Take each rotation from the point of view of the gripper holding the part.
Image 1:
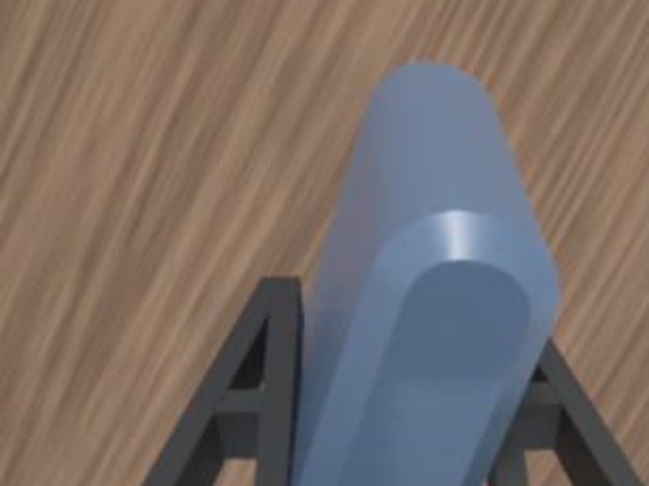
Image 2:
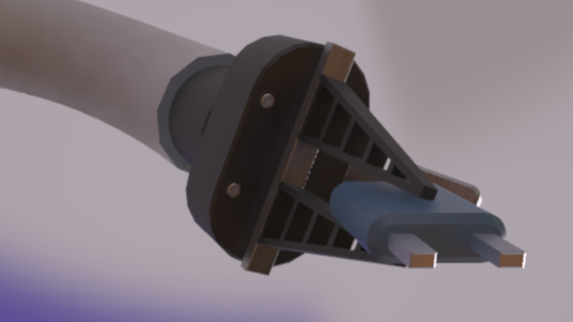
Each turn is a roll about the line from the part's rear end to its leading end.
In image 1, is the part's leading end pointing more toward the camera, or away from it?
Away

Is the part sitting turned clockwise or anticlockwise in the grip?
Clockwise

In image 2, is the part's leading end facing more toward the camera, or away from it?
Toward

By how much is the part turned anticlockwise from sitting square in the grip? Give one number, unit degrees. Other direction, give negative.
-18.8
